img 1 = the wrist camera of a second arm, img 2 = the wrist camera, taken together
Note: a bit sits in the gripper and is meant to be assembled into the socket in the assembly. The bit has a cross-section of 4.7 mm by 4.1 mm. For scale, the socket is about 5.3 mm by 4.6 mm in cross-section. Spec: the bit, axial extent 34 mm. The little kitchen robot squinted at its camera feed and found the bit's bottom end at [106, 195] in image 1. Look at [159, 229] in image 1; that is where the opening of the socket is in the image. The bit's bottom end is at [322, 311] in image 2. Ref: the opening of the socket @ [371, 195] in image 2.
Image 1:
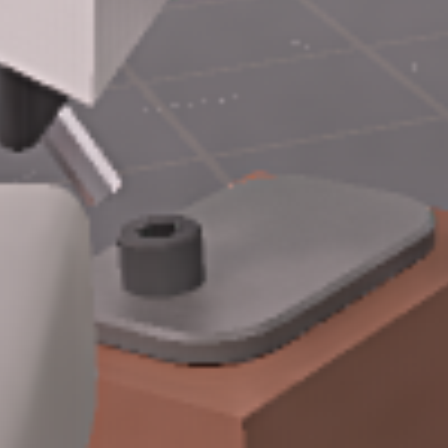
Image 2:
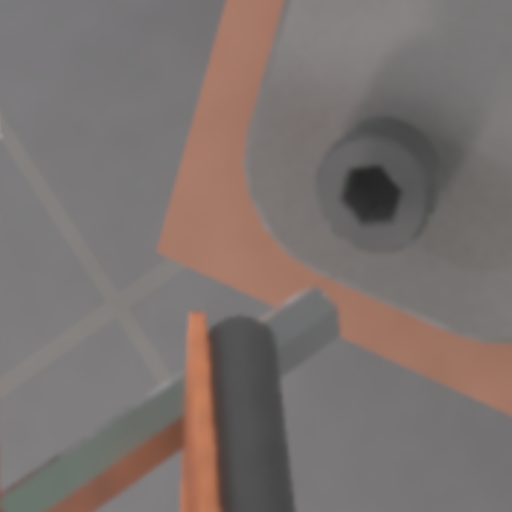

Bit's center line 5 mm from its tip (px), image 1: [81, 161]
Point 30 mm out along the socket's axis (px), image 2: [275, 324]
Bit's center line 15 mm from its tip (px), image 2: [193, 400]
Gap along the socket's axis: 7.0 mm
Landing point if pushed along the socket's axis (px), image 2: [342, 282]
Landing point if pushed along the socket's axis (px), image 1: [112, 252]
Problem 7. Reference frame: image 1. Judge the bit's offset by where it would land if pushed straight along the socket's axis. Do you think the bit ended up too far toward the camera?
Yes
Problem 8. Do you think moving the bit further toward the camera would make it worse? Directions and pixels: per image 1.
Yes
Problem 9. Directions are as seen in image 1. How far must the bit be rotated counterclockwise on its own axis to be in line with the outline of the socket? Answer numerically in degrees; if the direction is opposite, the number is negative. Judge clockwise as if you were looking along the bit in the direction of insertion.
-17.7
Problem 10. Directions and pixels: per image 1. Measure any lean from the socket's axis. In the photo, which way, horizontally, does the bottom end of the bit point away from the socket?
Right
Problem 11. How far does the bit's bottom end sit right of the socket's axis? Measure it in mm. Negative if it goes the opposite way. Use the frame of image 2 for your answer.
-2.6
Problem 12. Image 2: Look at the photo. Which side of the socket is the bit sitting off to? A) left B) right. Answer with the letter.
A
